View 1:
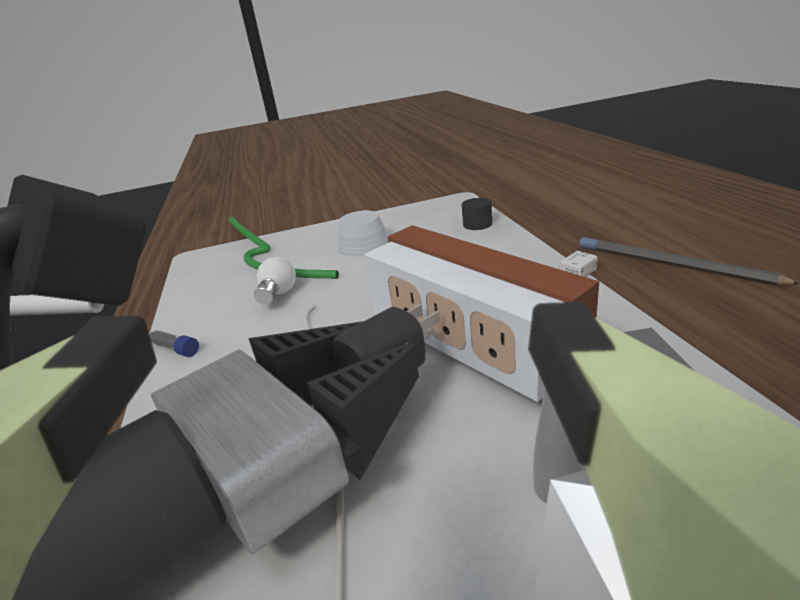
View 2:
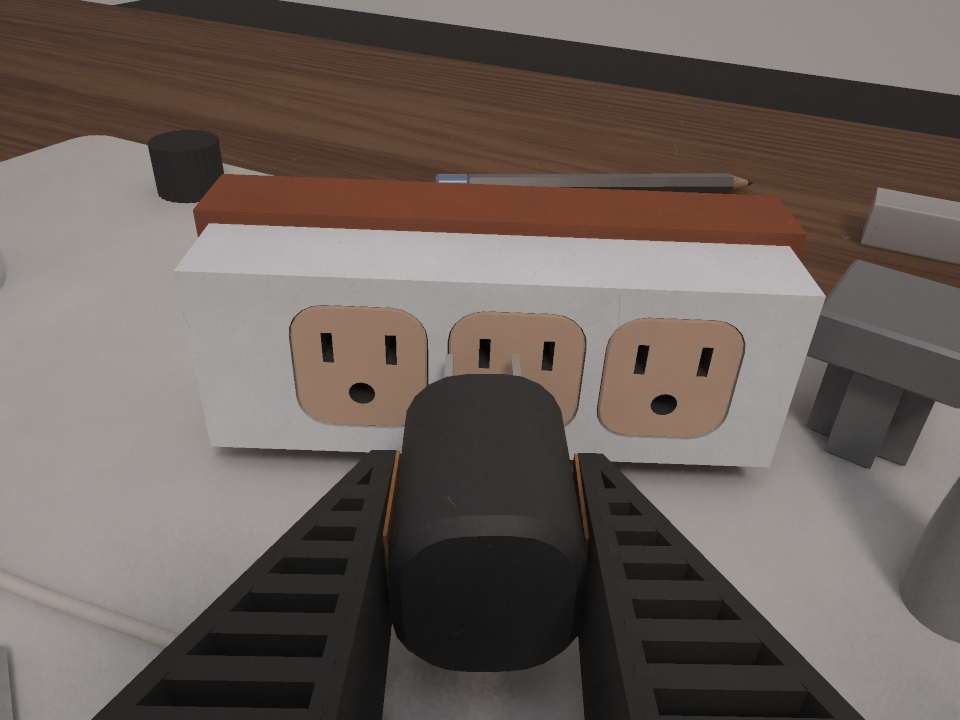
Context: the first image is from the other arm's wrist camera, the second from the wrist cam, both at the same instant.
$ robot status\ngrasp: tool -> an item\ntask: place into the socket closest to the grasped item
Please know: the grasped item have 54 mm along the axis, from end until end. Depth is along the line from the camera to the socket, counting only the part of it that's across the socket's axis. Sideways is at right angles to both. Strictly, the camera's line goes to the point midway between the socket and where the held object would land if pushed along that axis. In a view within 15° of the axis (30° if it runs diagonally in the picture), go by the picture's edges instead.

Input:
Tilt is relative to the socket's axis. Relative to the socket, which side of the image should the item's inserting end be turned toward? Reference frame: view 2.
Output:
Right

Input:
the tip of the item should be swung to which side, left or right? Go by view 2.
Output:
right

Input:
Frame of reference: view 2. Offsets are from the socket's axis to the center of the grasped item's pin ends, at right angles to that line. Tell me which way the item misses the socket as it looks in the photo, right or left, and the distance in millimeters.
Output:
Left, 7 millimeters

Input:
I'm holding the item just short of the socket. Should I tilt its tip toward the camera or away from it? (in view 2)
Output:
Toward the camera.

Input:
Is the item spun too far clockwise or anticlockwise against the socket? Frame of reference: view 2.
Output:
anticlockwise

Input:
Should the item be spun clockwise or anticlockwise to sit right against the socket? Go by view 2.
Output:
clockwise
